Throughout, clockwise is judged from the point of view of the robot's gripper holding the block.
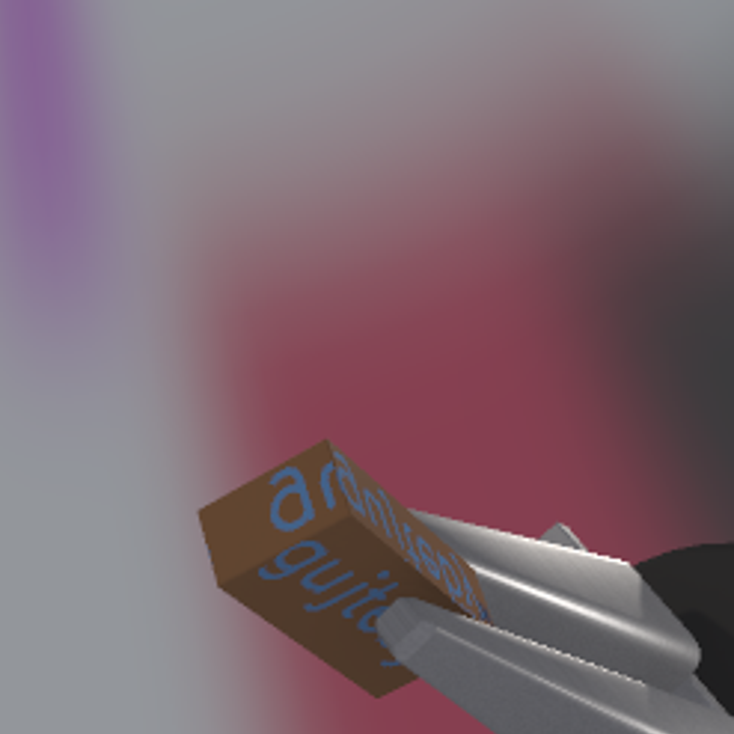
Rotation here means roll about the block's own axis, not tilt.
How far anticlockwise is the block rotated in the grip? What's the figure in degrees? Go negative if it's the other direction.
16

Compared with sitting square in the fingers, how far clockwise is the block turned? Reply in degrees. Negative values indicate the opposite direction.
-16
